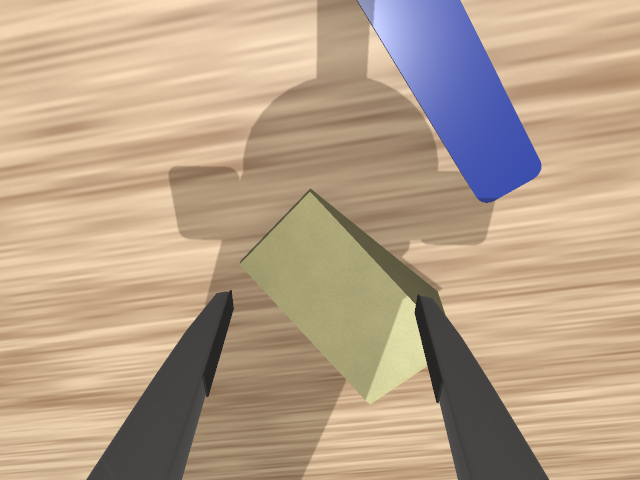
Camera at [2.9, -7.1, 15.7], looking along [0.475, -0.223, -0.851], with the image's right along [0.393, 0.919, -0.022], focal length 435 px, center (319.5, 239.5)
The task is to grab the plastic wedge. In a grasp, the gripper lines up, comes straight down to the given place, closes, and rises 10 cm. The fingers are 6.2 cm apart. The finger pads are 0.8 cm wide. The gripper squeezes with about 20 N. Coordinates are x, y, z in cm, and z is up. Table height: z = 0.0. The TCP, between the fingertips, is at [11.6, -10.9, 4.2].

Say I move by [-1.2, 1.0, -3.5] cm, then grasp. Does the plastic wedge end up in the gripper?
No

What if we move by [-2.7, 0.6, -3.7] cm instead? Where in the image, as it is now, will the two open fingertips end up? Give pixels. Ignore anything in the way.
[230, 180] and [394, 183]

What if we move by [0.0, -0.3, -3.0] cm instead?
[241, 253] and [397, 256]

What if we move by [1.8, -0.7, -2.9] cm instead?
[252, 291] and [399, 294]
